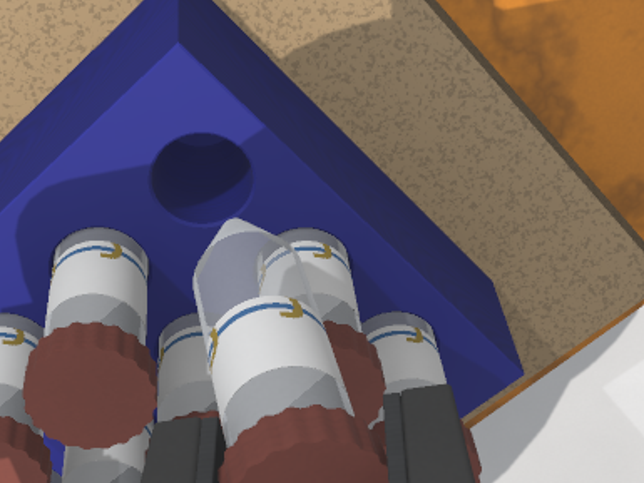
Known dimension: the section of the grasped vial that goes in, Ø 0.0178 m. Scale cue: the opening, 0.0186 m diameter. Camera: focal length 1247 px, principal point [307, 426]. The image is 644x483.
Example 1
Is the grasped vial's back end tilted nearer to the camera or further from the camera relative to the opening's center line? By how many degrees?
1 degree nearer
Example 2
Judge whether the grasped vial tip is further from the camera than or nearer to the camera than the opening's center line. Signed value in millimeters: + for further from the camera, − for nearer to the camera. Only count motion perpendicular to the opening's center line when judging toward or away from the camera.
-2.1
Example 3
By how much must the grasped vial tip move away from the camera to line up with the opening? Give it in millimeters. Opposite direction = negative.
2.1
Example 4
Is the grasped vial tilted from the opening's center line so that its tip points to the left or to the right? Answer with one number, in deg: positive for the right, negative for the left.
-6
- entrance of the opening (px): [202, 181]
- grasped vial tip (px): [234, 229]
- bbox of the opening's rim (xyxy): [151, 135, 253, 224]
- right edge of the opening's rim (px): [253, 179]
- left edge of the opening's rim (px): [151, 183]
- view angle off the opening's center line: 29 degrees
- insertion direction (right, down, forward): [-0.08, -0.65, 0.76]
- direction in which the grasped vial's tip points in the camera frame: [-0.18, -0.62, 0.76]
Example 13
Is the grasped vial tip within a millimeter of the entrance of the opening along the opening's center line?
no
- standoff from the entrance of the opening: 20.8 mm
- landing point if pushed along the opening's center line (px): [230, 169]
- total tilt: 6 degrees
